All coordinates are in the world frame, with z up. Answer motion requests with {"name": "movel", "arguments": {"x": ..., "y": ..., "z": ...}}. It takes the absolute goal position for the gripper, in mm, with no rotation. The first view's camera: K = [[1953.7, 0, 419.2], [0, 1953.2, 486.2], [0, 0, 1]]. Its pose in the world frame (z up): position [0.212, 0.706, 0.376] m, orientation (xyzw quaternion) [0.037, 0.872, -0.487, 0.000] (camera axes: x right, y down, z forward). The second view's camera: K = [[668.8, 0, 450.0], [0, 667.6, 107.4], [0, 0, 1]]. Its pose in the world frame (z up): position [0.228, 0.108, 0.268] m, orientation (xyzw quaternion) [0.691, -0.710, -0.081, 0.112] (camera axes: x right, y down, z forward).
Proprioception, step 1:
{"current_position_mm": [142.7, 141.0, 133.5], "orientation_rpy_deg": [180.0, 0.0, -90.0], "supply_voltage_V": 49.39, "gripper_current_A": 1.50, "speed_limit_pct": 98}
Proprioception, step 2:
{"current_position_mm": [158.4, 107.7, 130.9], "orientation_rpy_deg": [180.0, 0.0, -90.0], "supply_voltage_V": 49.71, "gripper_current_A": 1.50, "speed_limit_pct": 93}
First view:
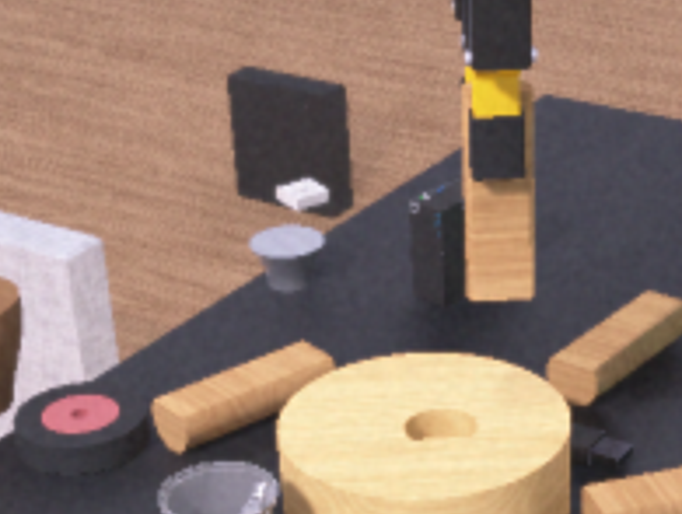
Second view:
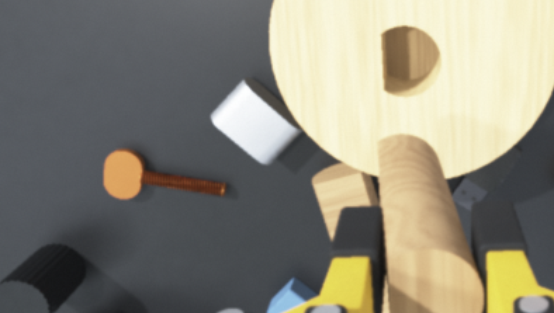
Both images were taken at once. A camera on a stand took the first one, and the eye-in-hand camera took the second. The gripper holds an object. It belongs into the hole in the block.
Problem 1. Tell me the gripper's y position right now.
107.7
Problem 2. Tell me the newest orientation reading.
[180.0, 0.0, -90.0]
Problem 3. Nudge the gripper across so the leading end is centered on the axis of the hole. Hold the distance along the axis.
{"name": "movel", "arguments": {"x": 180.3, "y": 106.8, "z": 130.9}}
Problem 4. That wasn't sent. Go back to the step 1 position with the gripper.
{"name": "movel", "arguments": {"x": 142.7, "y": 141.0, "z": 133.5}}
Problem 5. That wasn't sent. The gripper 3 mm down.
{"name": "movel", "arguments": {"x": 158.4, "y": 107.7, "z": 127.9}}
